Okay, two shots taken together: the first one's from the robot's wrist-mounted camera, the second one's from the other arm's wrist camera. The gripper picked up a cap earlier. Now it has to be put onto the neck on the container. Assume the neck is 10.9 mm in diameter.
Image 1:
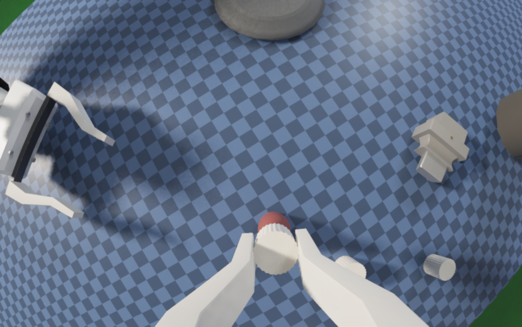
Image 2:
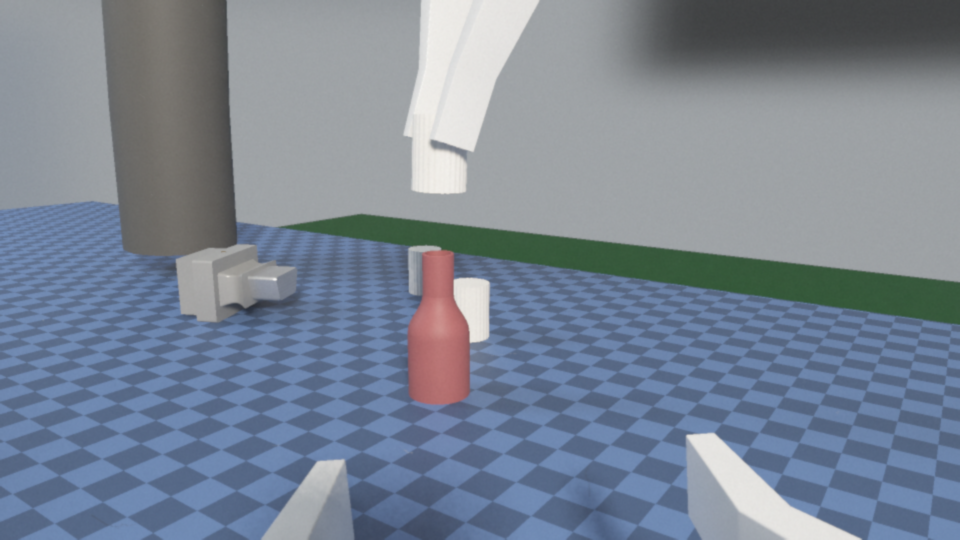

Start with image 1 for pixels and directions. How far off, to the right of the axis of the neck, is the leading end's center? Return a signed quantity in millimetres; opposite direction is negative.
-1.5
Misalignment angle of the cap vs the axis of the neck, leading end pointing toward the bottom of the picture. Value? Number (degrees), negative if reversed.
-2
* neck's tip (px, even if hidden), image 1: (275, 235)
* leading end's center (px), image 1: (274, 241)
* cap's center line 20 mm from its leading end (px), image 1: (275, 250)
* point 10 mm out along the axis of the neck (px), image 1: (276, 238)
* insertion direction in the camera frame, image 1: [0.02, 0.13, 0.99]
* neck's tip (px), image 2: (437, 253)
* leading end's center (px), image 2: (438, 190)
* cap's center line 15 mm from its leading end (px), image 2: (439, 144)
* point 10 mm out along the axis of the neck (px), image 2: (437, 224)
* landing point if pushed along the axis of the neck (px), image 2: (439, 253)
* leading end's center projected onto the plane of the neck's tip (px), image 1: (273, 235)
